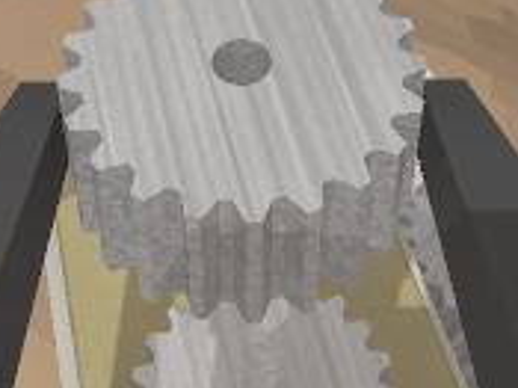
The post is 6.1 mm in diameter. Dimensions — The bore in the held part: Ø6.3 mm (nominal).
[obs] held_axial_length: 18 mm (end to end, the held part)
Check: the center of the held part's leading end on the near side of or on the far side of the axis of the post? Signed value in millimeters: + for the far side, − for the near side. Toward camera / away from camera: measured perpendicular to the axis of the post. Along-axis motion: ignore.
-1
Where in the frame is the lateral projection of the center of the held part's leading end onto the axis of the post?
(266, 155)
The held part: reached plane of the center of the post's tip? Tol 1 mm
no
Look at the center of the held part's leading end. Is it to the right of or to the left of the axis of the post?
left
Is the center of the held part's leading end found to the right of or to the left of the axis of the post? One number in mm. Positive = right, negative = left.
-3
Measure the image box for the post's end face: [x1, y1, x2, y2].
[241, 287, 287, 330]
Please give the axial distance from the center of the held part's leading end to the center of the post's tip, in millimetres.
32 mm
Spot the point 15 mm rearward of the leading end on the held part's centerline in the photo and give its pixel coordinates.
(241, 77)
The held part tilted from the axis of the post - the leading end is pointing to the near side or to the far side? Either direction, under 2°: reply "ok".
ok
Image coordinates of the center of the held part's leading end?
(242, 164)
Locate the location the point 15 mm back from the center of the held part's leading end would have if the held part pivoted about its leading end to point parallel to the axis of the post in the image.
(241, 76)
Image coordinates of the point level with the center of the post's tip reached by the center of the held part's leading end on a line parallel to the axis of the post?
(243, 316)
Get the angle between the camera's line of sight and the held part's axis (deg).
36°
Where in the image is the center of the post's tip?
(264, 308)
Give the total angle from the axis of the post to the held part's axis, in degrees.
0°
